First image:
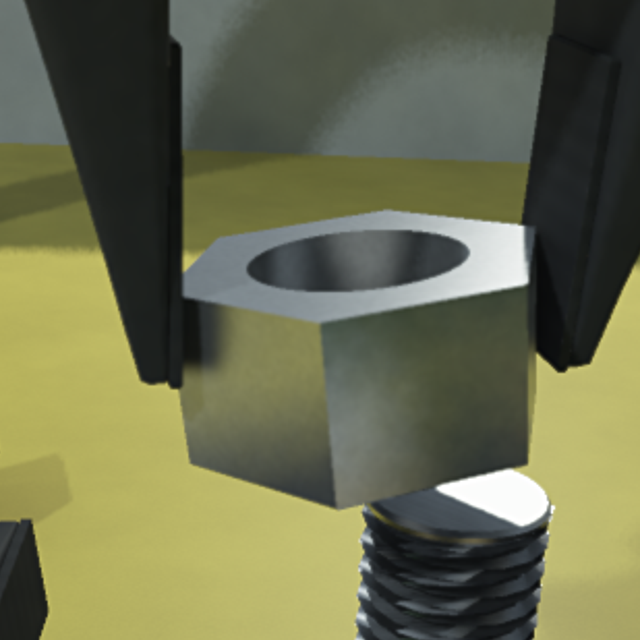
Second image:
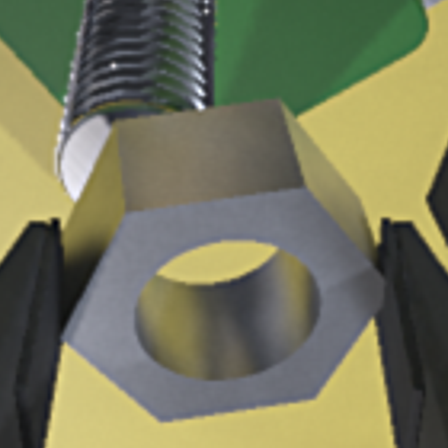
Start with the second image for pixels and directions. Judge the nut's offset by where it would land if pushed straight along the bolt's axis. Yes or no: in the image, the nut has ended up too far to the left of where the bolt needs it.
No
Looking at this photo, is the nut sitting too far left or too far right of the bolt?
It's sitting too far right.
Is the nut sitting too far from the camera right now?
Yes
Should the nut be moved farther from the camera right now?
No
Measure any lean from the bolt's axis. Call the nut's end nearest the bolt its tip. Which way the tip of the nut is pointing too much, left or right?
It points too much to the left.
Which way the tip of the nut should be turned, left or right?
It should be turned to the right.
